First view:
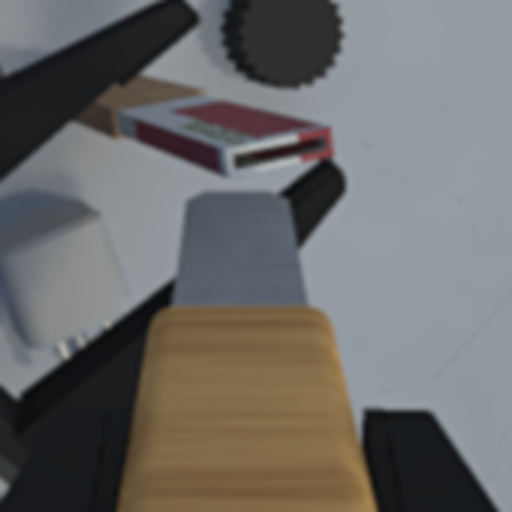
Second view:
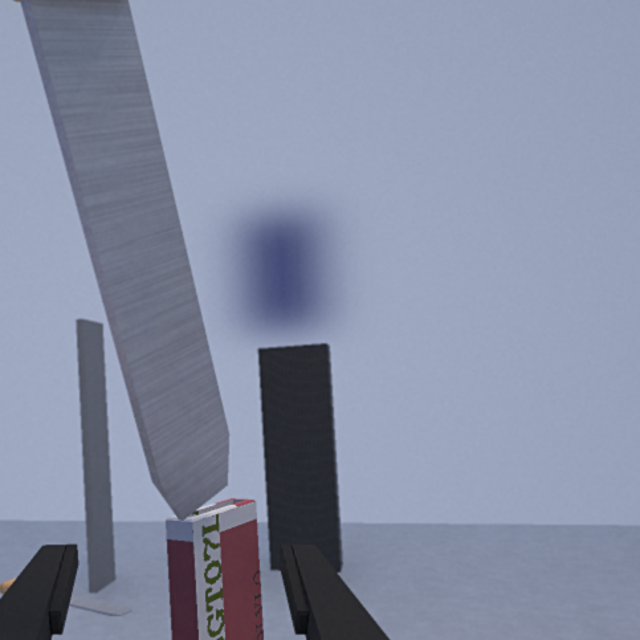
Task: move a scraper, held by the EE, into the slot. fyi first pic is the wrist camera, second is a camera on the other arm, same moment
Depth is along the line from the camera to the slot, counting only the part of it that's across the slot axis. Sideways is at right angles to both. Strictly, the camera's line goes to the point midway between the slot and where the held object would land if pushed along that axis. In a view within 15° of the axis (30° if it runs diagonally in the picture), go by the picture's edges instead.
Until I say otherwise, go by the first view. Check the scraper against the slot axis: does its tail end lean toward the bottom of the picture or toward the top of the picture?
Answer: down
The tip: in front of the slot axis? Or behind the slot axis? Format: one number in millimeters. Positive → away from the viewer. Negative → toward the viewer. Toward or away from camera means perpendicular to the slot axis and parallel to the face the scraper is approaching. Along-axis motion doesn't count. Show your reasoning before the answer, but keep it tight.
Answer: The first view: tip at (237, 194), slot at (280, 152)
The second view: tip at (204, 502), slot at (213, 507)
Let g be the gap along the axis, d the offset away from the first view's camera, and s the offset downward in the first view
s ≈ 9.6 mm
In the first view it looks -5.1 mm out along the axis: 0.4 g + 0.92 d - 0.05 s = -5.1
In the second view it looks 1.0 mm out along the axis: 0.99 g + 0.07 d - 0.15 s = 1.0
Solving: g = 2.9 mm, d = -6.3 mm
So: -6.3
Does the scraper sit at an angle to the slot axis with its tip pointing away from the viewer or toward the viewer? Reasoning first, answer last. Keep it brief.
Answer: Tip at (237, 194)
50 mm back along its center line: (239, 279)
If it were straight, that would be at (361, 247)
The difference has a component of 94.0 px toward the viewer
At about 6.54 px/mm, that's 94.0 / 6.54 = 14.4 mm
Its tail end leans asin(14.4 / 50) = 17° that way, so its tip points away from the viewer
So: away
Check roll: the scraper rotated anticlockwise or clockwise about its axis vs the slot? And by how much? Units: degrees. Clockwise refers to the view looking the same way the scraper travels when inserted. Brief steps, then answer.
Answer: Across its tip, its midline runs from (203, 194) to (270, 193)
Matched to the slot, that would run from (204, 198) to (270, 189)
So it's rolled about 8° clockwise
So: clockwise, 8 degrees
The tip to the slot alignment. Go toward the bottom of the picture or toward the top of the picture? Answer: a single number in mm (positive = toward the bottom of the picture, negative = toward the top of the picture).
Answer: -9.6
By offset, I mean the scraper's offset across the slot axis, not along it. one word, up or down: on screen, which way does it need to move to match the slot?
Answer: up
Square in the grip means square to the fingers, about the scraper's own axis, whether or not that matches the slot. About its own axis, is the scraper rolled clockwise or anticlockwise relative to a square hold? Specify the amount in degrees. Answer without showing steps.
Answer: 0 degrees
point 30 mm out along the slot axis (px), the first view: (352, 175)
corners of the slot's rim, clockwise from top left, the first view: (232, 154), (325, 135), (327, 150), (234, 170)
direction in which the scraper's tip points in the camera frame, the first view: [-0.01, -0.15, 0.99]
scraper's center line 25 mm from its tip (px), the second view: (166, 353)
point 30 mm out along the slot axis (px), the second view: (204, 338)
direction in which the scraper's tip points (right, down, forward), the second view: [0.23, 0.93, 0.27]
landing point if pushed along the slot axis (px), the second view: (205, 520)
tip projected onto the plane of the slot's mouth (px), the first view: (231, 191)
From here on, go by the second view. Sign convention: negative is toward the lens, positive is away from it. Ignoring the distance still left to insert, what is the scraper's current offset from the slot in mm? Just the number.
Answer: -11.4
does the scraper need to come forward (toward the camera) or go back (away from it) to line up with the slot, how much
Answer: back, 11.4 mm
